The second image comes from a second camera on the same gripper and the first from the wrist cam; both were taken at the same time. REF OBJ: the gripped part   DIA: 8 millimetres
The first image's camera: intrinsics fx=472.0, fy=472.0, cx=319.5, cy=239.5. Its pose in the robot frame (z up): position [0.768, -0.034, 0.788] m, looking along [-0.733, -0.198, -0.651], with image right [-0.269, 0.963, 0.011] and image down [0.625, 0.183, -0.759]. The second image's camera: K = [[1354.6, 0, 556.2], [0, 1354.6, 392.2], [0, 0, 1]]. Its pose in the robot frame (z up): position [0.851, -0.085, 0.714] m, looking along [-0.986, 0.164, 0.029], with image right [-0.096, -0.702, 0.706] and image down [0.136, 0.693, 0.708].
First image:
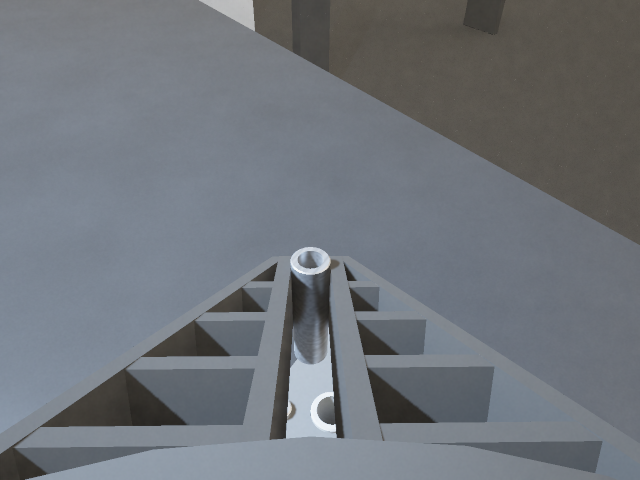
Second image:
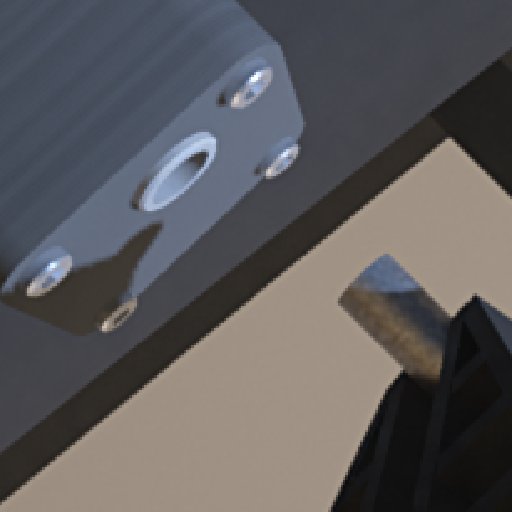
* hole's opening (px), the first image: (332, 410)
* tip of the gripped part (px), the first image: (310, 350)
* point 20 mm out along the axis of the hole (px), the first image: (334, 366)
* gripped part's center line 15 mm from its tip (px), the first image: (310, 308)
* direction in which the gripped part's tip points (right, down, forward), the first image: [-0.01, 0.76, 0.65]
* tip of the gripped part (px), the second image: (362, 278)
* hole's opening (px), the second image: (180, 177)
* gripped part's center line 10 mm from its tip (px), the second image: (426, 341)
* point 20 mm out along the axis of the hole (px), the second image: (308, 304)
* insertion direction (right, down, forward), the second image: [-0.71, -0.71, -0.03]
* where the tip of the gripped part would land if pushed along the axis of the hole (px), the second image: (221, 137)
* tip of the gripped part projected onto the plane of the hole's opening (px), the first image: (311, 400)
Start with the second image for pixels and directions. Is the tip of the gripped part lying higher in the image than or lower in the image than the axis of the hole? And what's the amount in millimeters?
higher, 6.4 mm
